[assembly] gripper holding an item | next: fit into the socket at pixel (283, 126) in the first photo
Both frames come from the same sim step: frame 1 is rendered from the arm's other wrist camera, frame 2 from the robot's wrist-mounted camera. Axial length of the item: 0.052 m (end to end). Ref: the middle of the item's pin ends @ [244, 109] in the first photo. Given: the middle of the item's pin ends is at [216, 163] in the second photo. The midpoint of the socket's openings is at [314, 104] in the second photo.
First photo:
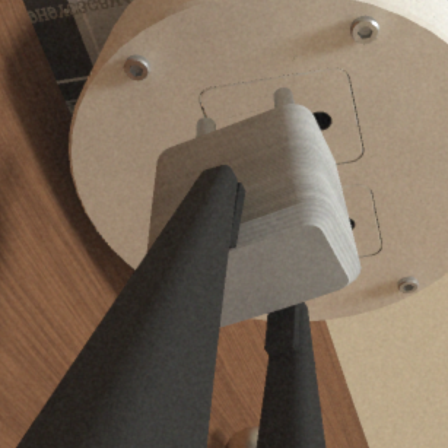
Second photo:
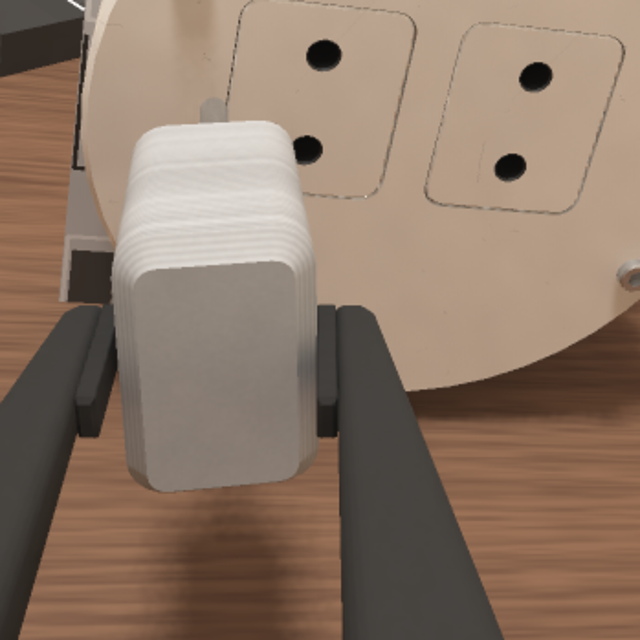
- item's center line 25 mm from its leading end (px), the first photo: [248, 179]
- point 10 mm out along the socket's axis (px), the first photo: [282, 151]
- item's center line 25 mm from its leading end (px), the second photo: [217, 246]
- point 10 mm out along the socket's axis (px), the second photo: [321, 133]
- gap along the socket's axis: 13.9 mm
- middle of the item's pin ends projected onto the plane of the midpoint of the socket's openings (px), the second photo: [214, 119]
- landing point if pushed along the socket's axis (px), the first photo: [248, 75]
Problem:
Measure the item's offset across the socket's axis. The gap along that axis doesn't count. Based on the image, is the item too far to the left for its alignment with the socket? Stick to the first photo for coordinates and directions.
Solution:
Yes
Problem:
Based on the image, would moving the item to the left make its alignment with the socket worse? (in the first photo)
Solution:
Yes
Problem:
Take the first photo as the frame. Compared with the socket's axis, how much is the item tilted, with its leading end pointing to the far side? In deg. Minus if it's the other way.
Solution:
3
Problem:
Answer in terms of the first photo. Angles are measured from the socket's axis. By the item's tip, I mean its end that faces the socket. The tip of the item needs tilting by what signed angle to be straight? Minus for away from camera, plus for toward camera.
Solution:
+3°
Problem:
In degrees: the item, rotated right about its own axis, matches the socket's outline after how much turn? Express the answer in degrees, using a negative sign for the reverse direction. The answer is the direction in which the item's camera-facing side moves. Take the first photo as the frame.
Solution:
10
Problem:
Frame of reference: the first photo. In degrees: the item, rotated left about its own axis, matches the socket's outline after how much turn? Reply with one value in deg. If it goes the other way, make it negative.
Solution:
-10
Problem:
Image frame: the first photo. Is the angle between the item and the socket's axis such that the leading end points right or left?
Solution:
left
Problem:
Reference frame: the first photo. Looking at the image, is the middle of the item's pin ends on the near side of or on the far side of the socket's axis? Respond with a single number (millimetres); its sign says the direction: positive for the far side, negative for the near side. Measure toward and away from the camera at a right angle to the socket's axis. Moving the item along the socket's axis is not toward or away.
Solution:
-14.6
